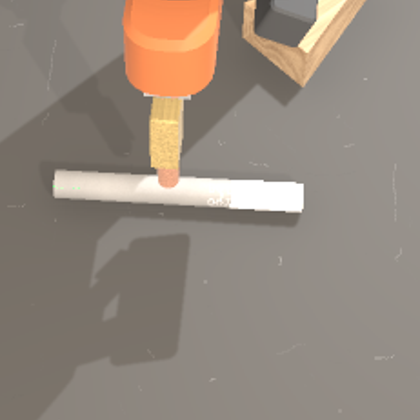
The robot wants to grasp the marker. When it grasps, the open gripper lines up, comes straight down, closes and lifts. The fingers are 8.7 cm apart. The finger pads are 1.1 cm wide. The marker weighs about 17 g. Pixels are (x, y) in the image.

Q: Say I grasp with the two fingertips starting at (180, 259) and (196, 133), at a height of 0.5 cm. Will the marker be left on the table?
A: No.
